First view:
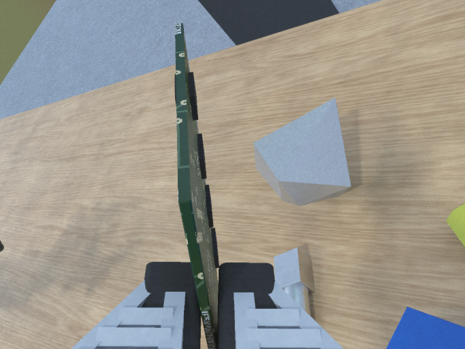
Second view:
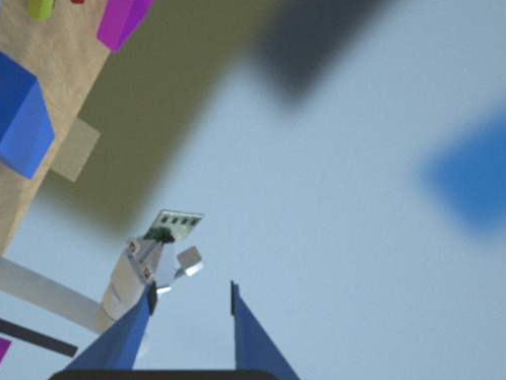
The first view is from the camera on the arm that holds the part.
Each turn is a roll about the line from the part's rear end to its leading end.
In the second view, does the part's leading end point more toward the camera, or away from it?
toward

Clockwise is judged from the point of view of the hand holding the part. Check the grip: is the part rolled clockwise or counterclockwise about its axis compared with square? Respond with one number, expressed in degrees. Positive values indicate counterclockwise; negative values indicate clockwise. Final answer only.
7

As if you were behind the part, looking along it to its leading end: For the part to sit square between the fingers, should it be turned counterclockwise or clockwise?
clockwise
